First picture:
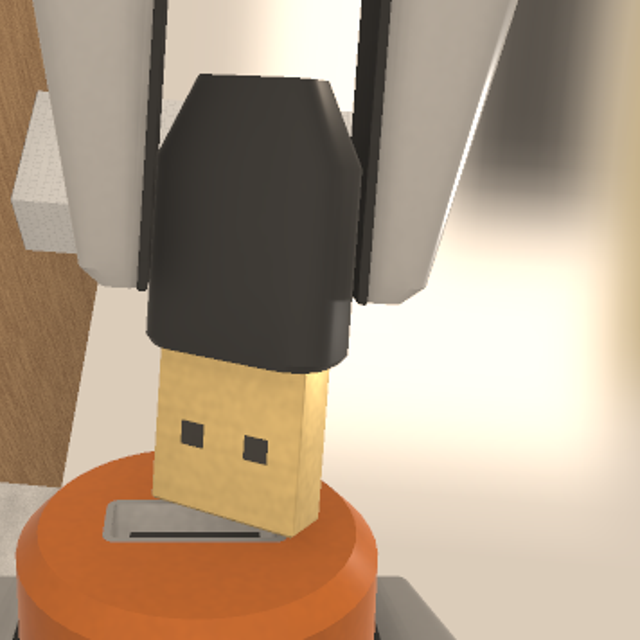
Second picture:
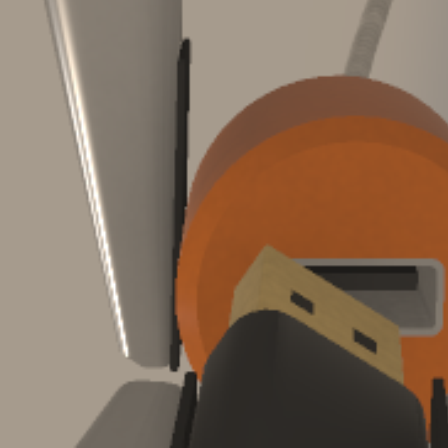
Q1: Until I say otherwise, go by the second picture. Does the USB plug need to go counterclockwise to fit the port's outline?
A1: Yes
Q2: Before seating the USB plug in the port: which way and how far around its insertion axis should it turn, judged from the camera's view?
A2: counterclockwise 32°
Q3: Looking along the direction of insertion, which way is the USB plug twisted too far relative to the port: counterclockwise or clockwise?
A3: clockwise
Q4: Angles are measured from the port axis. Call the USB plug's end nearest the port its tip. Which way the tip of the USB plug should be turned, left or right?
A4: It should be turned to the left.
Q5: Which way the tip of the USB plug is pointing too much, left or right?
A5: It points too much to the right.
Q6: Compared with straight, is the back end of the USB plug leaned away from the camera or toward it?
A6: Away from the camera
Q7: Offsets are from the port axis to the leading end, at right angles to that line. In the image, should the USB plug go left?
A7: No
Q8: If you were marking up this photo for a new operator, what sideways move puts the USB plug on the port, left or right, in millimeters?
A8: Right, 3 mm
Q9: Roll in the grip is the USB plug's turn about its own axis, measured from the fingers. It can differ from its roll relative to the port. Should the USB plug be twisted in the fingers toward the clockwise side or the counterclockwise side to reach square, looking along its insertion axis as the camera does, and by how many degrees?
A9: the counterclockwise side, 32 degrees
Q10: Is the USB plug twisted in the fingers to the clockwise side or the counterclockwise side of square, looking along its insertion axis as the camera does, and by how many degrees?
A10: the clockwise side, 32 degrees
